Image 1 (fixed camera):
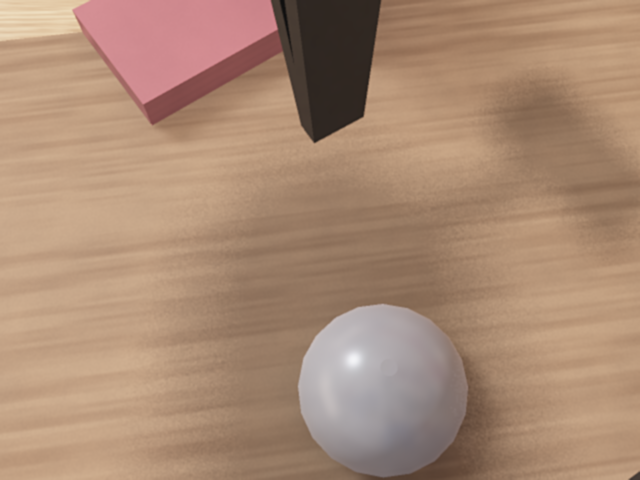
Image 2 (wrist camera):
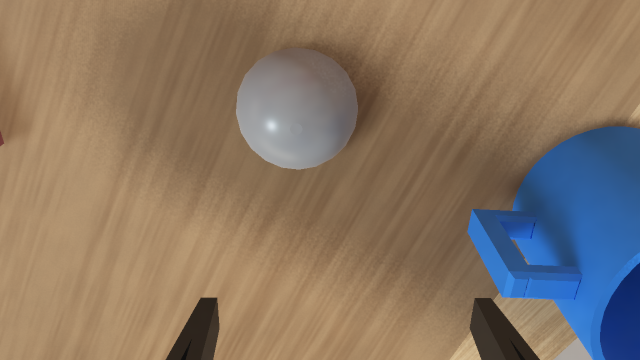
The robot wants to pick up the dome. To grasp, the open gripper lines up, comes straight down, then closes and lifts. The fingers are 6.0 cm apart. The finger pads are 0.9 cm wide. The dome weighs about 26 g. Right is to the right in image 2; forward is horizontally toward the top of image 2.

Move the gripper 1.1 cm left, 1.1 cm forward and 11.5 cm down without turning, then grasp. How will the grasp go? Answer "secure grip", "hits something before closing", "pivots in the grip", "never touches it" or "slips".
slips

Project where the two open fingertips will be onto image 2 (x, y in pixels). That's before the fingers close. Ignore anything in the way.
(229, 114) and (372, 116)

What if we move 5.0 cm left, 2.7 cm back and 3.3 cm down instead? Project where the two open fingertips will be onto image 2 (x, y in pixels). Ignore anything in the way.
(77, 317) and (272, 317)
